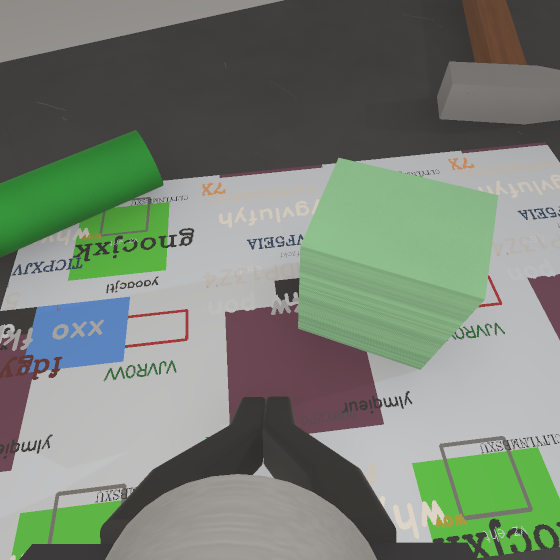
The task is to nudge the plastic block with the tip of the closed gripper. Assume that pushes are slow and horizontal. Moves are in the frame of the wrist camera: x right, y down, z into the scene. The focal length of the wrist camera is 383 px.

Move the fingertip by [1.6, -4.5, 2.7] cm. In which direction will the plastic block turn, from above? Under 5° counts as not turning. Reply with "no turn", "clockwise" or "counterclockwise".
clockwise

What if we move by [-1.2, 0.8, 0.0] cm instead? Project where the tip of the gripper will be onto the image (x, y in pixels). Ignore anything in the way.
[235, 436]

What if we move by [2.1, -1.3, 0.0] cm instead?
[319, 384]
